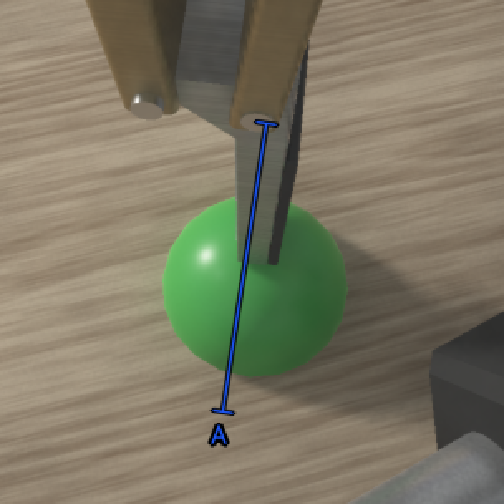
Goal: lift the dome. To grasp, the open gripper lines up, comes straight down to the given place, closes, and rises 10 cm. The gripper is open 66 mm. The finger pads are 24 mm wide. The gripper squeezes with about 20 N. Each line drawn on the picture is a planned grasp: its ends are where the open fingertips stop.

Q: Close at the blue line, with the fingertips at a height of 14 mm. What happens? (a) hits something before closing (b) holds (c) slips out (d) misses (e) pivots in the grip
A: c
